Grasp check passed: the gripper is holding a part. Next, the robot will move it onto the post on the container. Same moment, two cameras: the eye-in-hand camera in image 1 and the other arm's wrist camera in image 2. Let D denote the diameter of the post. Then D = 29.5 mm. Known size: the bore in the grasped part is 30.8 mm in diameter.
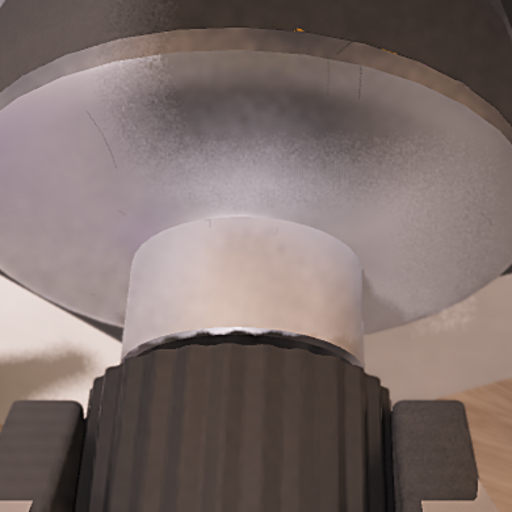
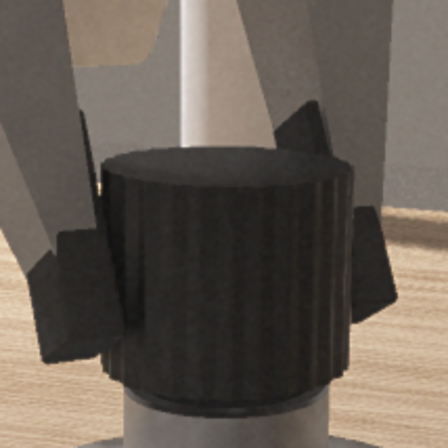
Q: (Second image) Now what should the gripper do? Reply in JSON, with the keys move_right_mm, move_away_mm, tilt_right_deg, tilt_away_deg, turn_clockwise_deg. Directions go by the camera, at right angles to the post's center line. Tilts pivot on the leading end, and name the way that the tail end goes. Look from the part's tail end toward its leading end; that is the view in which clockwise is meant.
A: {"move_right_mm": 0.2, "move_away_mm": -0.4, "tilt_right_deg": 0, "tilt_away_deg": 0, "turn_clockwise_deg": 0}
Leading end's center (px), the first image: (241, 402)
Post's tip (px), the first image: (242, 381)
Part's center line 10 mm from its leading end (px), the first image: (237, 489)
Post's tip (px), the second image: (227, 381)
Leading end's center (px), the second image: (226, 362)
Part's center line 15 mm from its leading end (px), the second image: (228, 260)
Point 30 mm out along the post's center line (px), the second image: (231, 175)
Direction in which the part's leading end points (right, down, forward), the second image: [-0.04, 0.98, 0.18]
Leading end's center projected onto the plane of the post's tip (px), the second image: (226, 380)
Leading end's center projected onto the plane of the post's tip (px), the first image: (242, 379)
